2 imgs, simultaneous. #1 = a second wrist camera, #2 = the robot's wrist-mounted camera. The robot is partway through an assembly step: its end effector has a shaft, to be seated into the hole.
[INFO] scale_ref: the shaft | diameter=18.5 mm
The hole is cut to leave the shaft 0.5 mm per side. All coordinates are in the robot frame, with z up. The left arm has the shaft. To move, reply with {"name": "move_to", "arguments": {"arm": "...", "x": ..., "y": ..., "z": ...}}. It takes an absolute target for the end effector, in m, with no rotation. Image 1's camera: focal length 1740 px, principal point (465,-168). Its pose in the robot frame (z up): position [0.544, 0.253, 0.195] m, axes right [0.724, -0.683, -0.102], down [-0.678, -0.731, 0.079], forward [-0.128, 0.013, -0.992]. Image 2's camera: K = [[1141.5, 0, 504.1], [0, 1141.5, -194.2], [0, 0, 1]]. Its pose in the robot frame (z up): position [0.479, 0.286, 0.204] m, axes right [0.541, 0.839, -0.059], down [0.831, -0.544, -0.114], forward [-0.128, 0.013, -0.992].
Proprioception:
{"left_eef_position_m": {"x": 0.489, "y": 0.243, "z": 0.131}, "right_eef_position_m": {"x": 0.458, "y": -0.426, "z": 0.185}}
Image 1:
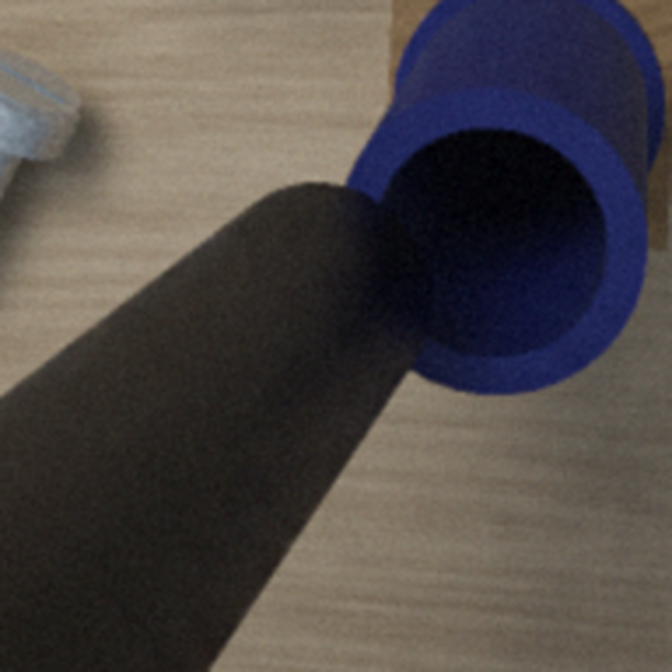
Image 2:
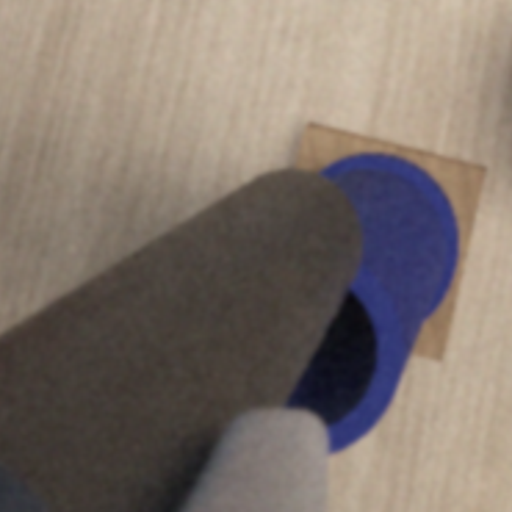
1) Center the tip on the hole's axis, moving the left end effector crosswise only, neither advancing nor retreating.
{"name": "move_to", "arguments": {"arm": "left", "x": 0.501, "y": 0.237, "z": 0.131}}

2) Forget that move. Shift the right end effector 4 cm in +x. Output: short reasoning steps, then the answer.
Now at {"x": 0.458, "y": -0.426, "z": 0.185}
Move by {"x": 0.040, "y": 0.000, "z": 0.000}
x: 0.458 + 0.040 = 0.498
y: -0.426 + 0.000 = -0.426
z: 0.185 + 0.000 = 0.185
Answer: {"name": "move_to", "arguments": {"arm": "right", "x": 0.498, "y": -0.426, "z": 0.185}}
